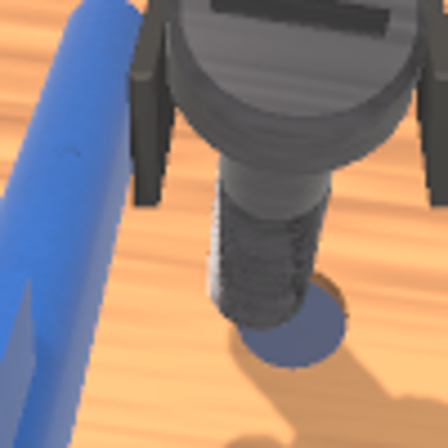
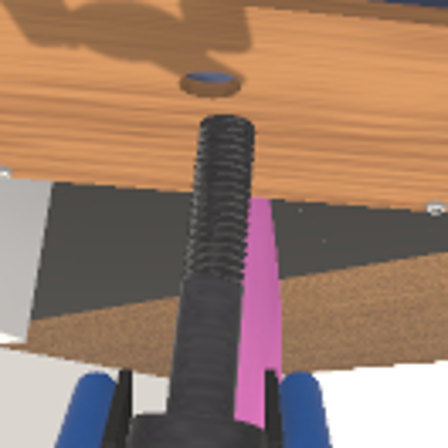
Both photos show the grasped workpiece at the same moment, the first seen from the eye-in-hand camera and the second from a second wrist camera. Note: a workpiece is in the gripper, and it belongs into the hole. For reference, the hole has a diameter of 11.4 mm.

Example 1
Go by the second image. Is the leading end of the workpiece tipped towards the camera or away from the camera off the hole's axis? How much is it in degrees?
away, 4°
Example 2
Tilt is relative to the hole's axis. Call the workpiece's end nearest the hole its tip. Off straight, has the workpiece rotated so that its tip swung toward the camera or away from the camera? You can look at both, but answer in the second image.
Away from the camera
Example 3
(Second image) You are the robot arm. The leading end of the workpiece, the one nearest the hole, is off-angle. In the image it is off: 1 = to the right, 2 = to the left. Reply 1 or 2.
1
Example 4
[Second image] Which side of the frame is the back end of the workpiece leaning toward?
Left
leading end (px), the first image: (258, 284)
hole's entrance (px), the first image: (292, 316)
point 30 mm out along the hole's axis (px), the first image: (302, 168)
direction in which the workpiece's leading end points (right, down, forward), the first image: [-0.08, 0.48, 0.87]
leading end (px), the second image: (227, 126)
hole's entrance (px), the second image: (209, 85)
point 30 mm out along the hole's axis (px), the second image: (199, 260)
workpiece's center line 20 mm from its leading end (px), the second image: (216, 241)
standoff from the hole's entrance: 7.6 mm
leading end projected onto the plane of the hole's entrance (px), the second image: (229, 85)
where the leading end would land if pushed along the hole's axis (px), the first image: (257, 317)
